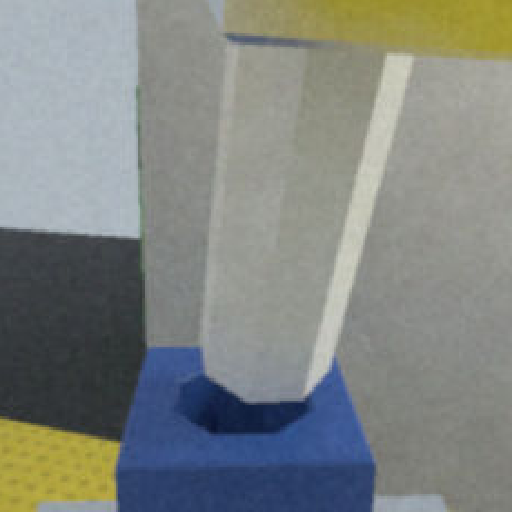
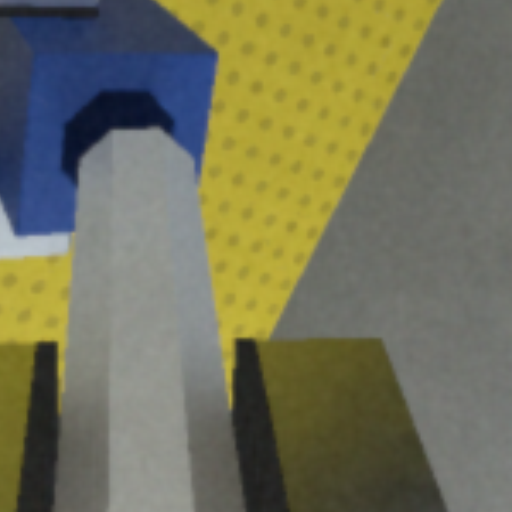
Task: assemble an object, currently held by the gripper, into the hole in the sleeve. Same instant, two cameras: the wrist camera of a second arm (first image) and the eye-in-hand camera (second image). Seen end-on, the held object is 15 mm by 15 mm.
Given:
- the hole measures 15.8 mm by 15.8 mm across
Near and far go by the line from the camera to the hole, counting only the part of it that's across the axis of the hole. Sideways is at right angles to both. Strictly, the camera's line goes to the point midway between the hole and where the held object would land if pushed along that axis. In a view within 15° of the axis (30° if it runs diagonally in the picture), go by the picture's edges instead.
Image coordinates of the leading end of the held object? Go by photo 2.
(136, 178)
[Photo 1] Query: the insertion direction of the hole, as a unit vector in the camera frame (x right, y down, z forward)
[0.00, 0.96, 0.29]
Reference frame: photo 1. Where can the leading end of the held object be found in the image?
(263, 353)
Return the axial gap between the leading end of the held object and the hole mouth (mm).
5.0
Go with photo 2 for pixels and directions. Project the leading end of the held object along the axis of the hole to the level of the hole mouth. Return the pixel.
(124, 161)
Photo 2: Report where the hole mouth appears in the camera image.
(119, 144)
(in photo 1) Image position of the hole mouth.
(242, 394)
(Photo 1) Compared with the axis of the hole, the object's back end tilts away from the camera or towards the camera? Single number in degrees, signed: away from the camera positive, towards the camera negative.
-18
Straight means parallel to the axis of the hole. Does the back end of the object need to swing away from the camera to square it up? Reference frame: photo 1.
Yes
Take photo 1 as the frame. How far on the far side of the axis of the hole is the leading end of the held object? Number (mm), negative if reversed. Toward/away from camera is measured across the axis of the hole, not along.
1.2
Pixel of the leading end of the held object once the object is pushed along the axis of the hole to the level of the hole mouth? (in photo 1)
(263, 389)
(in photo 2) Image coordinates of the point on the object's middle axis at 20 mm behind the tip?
(140, 275)
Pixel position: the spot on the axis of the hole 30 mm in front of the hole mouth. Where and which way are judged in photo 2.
(208, 266)
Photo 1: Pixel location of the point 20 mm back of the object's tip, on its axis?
(288, 214)
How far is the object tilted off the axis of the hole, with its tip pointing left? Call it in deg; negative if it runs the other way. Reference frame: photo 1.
6
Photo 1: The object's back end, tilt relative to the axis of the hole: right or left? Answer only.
right
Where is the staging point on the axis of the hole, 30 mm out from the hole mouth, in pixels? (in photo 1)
(243, 149)
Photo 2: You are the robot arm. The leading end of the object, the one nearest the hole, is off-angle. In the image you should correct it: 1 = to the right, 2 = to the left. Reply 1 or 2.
2
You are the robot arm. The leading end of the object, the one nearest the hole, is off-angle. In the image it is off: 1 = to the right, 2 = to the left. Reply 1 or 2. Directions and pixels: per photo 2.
1
